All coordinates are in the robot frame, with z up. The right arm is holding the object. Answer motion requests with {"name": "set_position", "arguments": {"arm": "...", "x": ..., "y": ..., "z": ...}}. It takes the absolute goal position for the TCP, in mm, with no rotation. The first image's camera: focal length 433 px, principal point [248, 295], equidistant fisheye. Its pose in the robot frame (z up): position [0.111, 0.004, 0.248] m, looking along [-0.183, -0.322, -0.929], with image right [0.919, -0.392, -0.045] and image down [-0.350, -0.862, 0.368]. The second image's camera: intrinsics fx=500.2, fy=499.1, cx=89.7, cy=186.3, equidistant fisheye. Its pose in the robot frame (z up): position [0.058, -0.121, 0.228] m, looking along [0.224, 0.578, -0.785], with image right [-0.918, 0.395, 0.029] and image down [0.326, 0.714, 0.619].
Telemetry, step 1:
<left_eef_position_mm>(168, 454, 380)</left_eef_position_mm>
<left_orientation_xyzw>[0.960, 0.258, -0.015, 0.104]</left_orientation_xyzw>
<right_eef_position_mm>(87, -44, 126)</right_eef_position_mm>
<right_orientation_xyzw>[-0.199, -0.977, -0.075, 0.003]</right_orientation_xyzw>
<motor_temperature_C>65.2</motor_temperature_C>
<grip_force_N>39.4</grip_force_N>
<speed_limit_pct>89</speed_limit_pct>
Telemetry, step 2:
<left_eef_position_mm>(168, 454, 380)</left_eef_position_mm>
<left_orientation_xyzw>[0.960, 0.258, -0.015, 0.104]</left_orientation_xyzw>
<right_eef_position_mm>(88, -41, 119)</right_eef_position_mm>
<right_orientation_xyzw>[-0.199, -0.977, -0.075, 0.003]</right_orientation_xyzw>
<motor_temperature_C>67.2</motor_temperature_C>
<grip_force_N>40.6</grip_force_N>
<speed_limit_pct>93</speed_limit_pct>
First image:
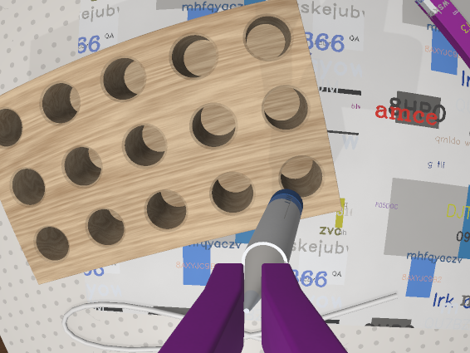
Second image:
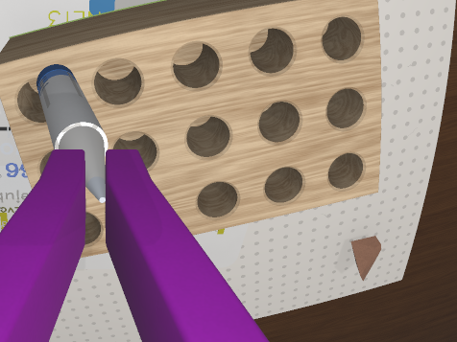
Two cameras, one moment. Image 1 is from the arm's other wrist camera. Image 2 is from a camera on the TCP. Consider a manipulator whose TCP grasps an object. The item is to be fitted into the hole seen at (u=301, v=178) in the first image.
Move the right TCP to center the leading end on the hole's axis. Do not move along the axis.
{"name": "set_position", "arguments": {"arm": "right", "x": 100, "y": -33, "z": 121}}
